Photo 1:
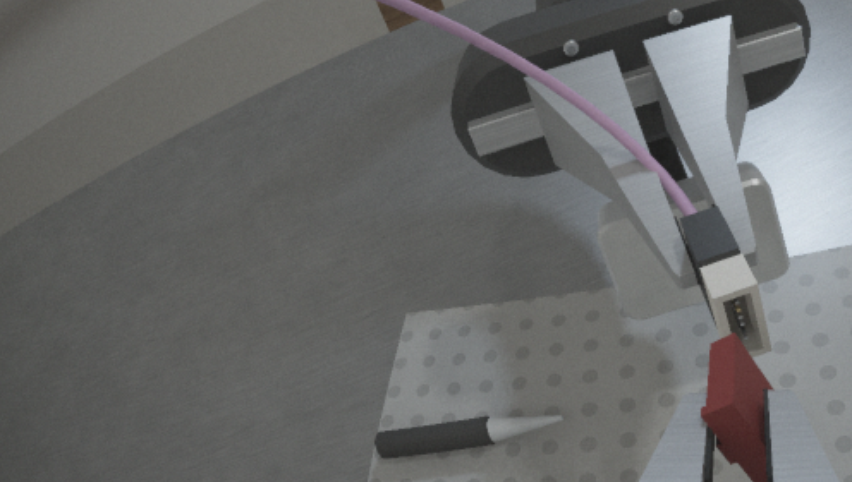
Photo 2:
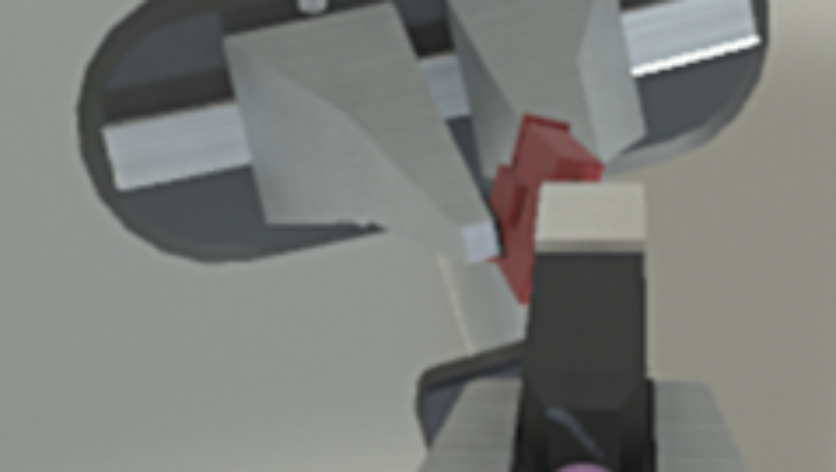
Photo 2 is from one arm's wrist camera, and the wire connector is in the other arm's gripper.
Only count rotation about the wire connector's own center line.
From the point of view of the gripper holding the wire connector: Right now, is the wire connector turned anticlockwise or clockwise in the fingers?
Anticlockwise
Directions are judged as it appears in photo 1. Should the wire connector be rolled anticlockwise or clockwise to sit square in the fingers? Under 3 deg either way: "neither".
Clockwise
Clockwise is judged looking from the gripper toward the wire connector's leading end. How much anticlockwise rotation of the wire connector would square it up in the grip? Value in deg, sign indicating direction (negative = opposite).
-27
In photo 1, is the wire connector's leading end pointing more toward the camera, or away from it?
Away
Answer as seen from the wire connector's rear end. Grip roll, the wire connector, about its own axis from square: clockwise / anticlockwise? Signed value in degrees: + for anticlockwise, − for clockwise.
27
